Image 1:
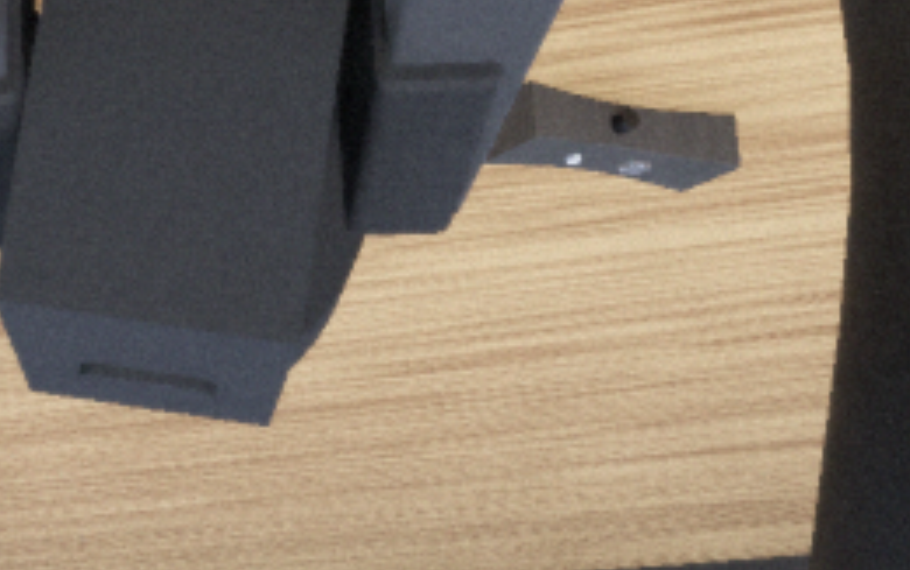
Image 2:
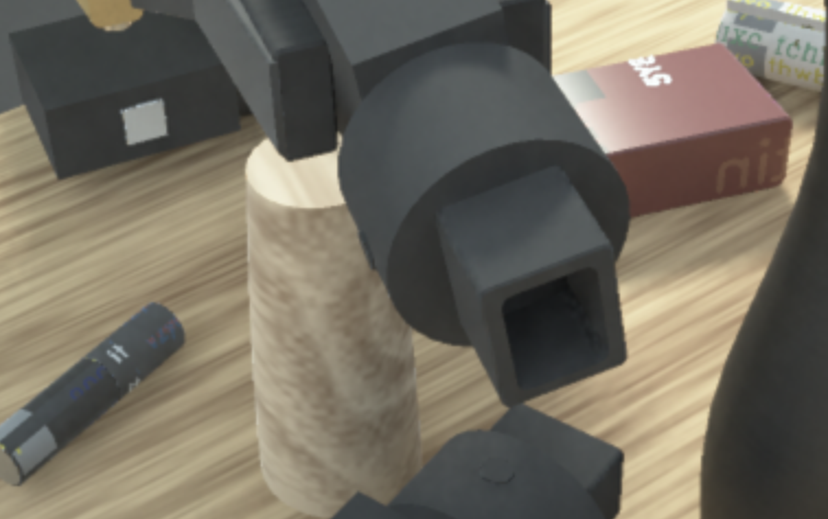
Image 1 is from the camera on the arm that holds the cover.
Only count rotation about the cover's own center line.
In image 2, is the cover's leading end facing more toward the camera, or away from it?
toward
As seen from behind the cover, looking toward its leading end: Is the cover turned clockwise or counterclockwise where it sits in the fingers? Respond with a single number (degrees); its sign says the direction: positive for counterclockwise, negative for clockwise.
-11
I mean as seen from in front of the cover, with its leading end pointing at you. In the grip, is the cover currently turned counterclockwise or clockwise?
counterclockwise
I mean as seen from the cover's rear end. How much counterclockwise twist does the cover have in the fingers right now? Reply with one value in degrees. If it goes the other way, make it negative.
-11
